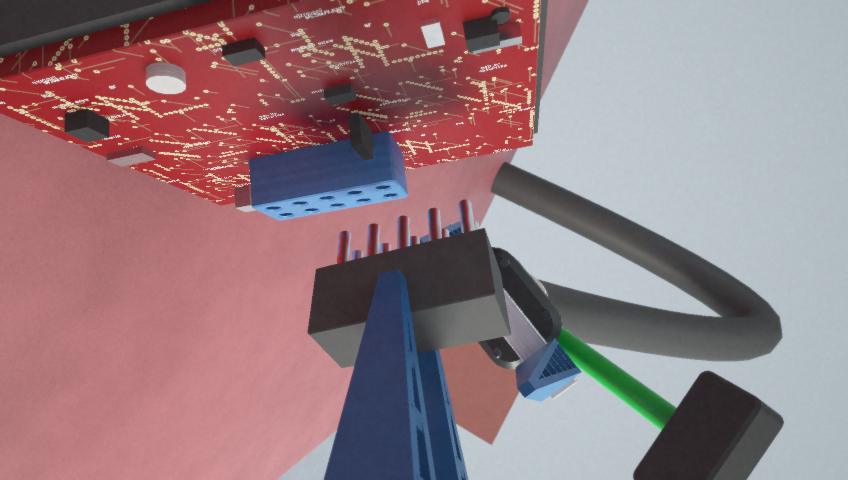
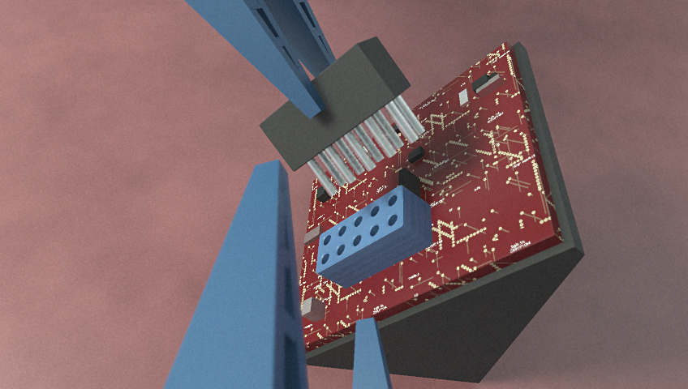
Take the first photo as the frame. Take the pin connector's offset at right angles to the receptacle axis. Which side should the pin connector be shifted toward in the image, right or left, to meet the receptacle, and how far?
Left, 19.5 mm
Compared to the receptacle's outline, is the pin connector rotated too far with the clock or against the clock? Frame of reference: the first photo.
against
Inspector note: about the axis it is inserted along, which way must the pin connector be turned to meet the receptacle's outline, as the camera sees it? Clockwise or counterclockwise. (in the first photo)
clockwise
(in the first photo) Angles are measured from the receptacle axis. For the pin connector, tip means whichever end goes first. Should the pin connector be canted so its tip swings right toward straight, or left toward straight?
Left
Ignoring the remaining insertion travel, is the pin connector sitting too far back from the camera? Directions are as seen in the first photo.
No.
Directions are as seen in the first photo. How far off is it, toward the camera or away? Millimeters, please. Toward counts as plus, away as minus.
+12.3 mm
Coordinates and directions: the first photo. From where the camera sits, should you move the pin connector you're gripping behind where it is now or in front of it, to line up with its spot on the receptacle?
Behind
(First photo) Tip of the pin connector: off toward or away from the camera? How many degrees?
Away, 30°
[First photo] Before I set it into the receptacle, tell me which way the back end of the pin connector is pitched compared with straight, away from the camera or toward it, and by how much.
Toward the camera by 30°
